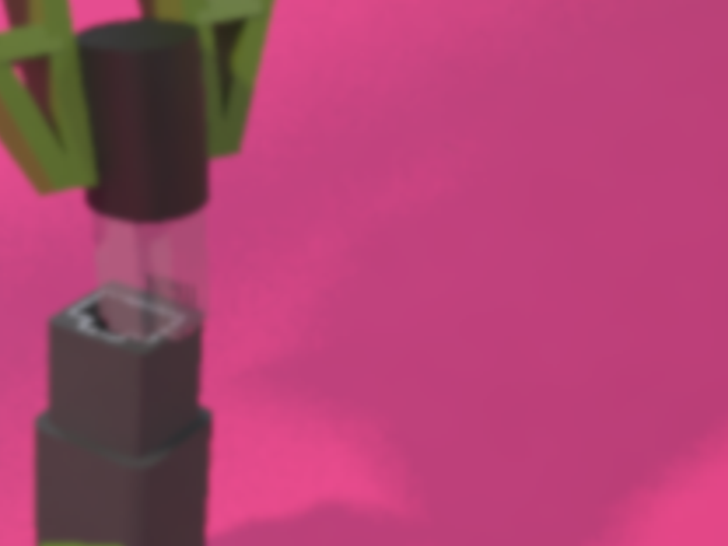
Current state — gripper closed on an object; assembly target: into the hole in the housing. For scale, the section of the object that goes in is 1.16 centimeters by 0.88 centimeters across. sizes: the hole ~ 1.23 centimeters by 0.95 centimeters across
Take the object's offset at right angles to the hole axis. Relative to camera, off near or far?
Near
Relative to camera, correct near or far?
Far
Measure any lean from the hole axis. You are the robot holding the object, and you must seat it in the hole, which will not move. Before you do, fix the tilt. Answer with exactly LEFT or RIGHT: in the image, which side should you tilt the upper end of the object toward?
RIGHT
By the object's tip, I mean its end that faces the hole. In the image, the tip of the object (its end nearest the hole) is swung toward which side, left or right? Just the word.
right
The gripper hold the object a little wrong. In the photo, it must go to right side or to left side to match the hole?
Left side
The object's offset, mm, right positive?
3.6 mm
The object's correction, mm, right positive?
-3.6 mm
